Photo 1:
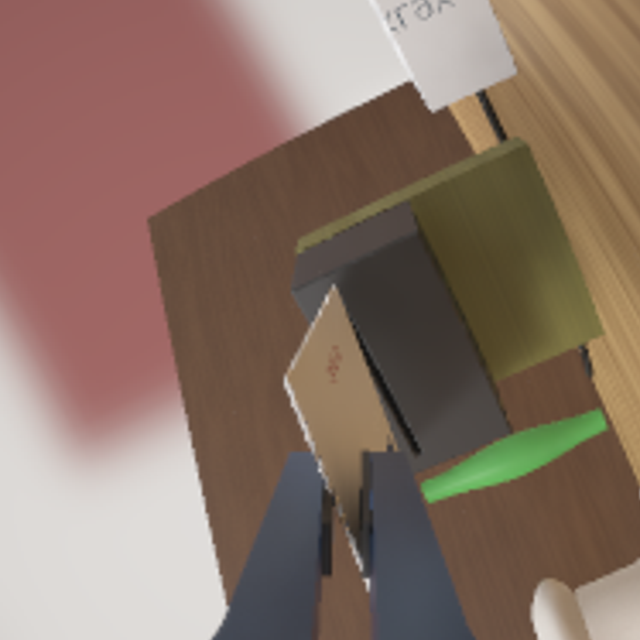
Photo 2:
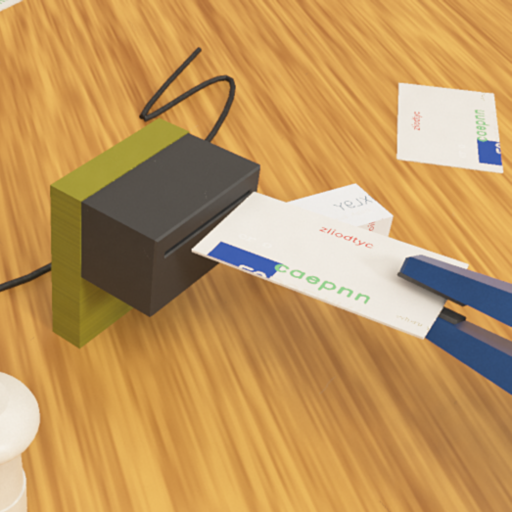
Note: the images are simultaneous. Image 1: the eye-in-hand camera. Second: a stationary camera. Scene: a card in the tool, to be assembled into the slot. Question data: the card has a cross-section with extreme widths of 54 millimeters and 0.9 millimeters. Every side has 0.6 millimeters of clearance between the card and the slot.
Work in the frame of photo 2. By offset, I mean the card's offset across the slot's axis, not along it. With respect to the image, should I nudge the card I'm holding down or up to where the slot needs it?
down

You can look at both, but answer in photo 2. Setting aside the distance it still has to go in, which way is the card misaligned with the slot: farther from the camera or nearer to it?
Farther

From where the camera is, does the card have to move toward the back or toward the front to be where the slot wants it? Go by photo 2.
front

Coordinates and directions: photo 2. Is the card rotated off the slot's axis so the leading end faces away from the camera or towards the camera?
towards

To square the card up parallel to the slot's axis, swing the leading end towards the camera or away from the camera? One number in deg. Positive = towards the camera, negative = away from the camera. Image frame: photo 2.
-7

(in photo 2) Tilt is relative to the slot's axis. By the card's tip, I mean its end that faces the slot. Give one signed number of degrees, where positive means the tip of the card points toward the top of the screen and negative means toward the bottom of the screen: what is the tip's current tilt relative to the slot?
-6

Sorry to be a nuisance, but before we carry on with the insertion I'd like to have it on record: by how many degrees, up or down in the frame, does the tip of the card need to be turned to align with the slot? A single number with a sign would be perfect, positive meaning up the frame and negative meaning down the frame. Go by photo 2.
+6°

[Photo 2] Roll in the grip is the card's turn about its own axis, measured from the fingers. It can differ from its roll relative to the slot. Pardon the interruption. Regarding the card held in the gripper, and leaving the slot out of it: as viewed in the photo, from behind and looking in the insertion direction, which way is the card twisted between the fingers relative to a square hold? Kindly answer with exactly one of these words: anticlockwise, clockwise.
anticlockwise

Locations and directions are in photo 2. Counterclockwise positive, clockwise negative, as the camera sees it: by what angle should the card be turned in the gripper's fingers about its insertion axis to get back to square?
-21°

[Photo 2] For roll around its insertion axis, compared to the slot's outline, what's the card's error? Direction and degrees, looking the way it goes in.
Clockwise 6°

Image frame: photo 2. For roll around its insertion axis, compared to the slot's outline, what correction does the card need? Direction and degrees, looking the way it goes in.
Counterclockwise 6°

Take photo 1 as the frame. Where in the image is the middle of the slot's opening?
(378, 377)

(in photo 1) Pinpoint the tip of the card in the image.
(369, 377)

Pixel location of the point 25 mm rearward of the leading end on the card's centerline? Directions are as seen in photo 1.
(363, 406)

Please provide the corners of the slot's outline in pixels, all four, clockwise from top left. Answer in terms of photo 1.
(330, 296), (336, 293), (421, 452), (415, 454)

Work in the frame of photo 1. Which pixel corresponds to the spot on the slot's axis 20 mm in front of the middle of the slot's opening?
(380, 410)

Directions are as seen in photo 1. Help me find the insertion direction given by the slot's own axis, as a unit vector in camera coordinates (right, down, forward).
[0.08, -0.52, 0.85]

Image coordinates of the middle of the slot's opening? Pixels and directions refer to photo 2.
(209, 222)

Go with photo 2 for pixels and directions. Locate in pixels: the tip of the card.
(223, 220)

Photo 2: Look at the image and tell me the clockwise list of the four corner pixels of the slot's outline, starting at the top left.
(166, 252), (250, 190), (249, 194), (166, 256)

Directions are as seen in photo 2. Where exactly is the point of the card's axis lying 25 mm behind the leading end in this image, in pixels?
(284, 241)

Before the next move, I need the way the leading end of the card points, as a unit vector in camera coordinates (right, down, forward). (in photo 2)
[-0.82, -0.34, 0.46]

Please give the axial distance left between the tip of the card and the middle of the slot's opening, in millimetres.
4.3

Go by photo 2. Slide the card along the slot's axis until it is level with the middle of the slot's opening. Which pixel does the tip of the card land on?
(214, 215)

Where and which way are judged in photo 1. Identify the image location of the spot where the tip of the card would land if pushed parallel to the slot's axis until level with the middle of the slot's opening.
(369, 370)

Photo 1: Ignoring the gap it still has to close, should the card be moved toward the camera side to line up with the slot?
No
